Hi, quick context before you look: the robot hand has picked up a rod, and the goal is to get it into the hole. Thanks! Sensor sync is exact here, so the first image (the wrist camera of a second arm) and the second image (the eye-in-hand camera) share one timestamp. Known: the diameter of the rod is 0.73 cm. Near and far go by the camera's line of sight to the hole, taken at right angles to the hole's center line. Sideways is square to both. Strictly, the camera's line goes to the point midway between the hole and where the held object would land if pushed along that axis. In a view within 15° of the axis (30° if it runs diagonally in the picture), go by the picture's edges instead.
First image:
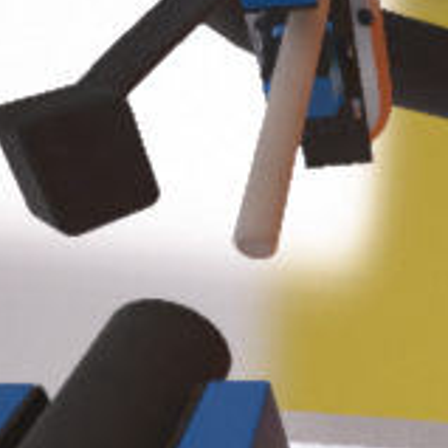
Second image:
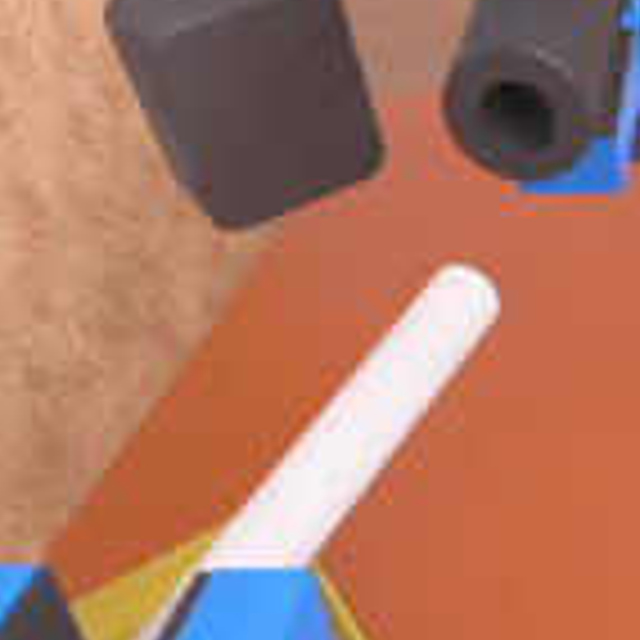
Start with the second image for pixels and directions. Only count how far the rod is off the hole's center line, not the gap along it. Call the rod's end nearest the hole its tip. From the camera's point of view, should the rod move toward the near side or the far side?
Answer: Toward the near side.

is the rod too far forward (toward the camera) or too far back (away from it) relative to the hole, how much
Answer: too far back, 7 mm

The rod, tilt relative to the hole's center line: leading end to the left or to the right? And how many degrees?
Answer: Right, 16°

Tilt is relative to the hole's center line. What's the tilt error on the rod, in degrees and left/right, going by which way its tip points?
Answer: 16° right

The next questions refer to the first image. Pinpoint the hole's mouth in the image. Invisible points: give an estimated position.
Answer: x=170, y=347

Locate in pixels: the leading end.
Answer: x=253, y=248

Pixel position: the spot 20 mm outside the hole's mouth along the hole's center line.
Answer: x=214, y=272

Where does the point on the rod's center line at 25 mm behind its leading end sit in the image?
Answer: x=278, y=144

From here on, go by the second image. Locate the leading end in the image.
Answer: x=471, y=289

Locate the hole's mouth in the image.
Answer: x=516, y=118

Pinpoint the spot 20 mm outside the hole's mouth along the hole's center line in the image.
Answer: x=488, y=221

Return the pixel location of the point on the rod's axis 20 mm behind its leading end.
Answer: x=375, y=410

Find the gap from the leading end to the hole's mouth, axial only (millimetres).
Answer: 24 mm

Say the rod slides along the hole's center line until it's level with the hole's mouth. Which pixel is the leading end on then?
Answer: x=505, y=165

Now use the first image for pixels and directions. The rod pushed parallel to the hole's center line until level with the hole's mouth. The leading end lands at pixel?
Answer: x=208, y=334

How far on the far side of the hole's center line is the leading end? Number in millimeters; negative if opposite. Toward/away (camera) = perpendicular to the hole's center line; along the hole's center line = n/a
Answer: -6

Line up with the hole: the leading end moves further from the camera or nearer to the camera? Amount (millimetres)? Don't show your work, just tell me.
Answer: Further, 6 mm

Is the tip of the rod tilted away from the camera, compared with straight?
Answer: Yes

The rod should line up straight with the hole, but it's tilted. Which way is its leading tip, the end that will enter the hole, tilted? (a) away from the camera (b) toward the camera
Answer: a
